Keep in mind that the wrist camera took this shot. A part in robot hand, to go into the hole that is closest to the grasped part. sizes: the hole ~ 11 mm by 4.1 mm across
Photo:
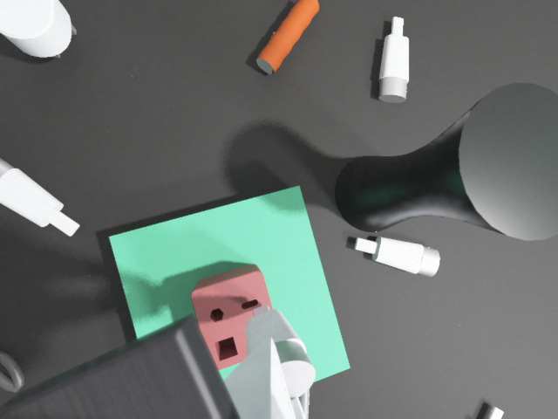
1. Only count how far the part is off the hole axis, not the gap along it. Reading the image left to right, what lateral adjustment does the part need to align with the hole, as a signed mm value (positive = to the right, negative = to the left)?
-5 mm
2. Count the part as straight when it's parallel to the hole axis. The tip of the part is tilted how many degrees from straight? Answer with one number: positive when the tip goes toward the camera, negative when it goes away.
+5°
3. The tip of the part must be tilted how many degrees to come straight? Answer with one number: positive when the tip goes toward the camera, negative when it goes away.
-5°
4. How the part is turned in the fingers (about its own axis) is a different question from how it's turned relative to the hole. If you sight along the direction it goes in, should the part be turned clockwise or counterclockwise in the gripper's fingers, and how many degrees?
Counterclockwise, 7 degrees
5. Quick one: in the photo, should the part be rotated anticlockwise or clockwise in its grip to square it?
It should be rotated anticlockwise in its grip.
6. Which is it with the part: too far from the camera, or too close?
Too far from the camera, 4 mm.
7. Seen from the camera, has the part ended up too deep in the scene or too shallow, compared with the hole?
Too deep
